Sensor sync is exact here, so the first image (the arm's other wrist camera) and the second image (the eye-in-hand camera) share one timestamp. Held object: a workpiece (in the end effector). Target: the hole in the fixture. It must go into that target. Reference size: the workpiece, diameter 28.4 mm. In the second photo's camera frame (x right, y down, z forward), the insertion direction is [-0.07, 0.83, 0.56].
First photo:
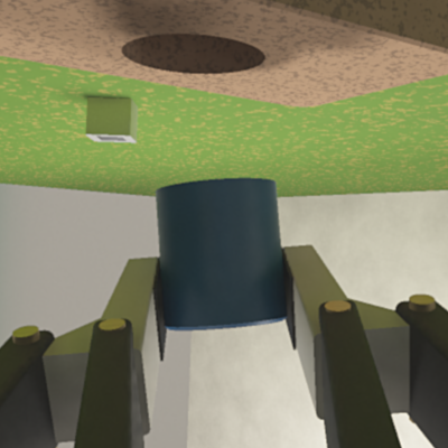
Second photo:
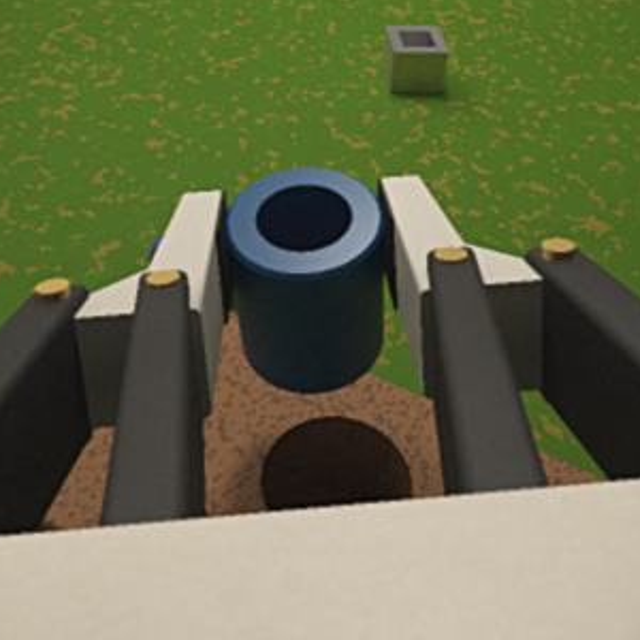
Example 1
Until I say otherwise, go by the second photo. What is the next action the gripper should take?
Tilt the workpiece's back end 6 degrees to the right and 4 degrees away from the viewer, pivoting on its leading end. Move the workpiece 8 mm to the right and 14 mm toward the viewer. Then guide it straight in.
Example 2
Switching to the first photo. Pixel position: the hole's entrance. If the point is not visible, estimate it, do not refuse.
(193,56)
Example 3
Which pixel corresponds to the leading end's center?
(215,187)
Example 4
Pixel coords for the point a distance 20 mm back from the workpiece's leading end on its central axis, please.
(222,272)
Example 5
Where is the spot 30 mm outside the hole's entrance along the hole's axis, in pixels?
(188,194)
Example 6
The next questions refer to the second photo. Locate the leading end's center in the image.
(312,333)
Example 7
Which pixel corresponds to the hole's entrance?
(336,480)
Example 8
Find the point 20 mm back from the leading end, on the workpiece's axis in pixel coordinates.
(307,263)
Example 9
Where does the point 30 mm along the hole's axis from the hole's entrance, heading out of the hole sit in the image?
(349,383)
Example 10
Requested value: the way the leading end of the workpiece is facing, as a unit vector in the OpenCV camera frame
[0.04, 0.80, 0.60]
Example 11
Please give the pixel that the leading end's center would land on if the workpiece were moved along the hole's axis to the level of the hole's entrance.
(305,419)
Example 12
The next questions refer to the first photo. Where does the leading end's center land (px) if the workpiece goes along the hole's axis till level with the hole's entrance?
(220,74)
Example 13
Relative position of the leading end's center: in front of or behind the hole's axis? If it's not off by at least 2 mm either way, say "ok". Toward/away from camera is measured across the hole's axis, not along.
behind
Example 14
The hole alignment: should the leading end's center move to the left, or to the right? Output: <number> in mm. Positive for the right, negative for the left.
-6
